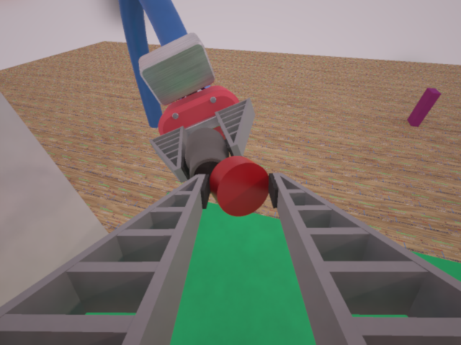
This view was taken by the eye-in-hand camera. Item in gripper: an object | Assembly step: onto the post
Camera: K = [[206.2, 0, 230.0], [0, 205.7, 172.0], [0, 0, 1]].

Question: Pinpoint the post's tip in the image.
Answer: [210, 176]
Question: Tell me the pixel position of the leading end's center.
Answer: [234, 181]
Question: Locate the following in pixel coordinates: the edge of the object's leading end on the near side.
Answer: [228, 157]
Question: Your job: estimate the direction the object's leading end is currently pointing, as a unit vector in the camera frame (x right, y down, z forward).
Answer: [-0.37, -0.32, 0.87]
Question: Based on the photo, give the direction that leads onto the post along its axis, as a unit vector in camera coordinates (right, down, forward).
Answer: [-0.16, -0.46, 0.87]
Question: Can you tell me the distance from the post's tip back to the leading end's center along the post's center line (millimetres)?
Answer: 5
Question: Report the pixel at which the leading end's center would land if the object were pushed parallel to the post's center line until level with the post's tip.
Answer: [232, 175]
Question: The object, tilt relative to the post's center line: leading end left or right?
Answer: left
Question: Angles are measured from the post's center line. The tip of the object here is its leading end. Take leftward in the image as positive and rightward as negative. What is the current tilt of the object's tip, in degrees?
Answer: 14°
